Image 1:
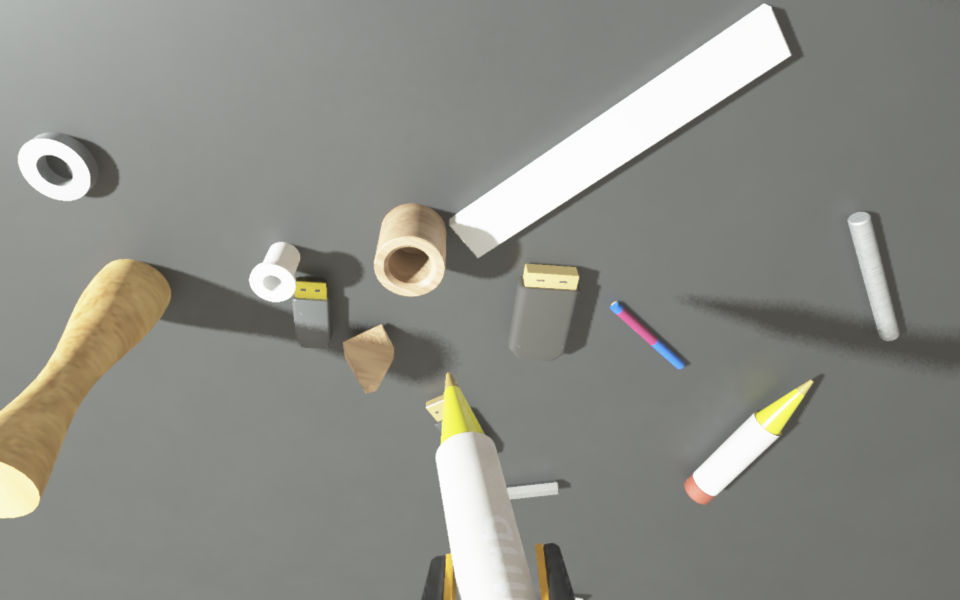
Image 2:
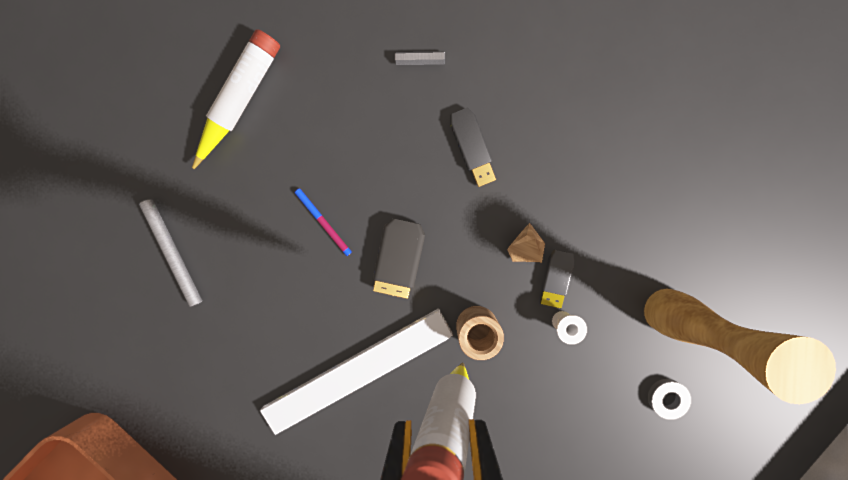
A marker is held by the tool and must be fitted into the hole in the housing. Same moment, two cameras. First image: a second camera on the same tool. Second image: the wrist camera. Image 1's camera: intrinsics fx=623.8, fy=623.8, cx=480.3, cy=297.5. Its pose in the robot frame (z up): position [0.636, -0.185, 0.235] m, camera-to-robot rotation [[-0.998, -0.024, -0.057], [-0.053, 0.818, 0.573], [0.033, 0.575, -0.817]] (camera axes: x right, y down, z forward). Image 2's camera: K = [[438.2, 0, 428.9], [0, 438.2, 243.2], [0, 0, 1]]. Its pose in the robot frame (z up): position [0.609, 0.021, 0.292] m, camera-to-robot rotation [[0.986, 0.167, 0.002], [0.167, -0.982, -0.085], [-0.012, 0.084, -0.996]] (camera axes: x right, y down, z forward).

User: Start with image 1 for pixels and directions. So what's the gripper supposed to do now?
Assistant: Tilt the marker's rear end 9° left, pivoting on its leading end. Shift the marker 16 mm left and 2 mm to the near side. Then push it straight in.
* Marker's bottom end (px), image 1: (448,374)
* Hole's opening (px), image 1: (409,267)
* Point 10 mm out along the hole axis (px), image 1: (408,282)
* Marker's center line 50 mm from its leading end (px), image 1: (476,502)
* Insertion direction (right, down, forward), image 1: [-0.03, -0.58, 0.82]
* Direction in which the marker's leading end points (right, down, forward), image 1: [-0.18, -0.55, 0.81]
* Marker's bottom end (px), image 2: (462,364)
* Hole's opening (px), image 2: (481,338)
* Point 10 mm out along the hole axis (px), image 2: (482,343)
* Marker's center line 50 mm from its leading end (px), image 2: (450,412)
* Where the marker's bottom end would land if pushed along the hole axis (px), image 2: (456,330)
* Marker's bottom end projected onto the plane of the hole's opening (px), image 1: (450,274)
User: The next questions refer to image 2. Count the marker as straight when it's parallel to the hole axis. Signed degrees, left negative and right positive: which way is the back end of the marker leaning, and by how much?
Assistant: -8°
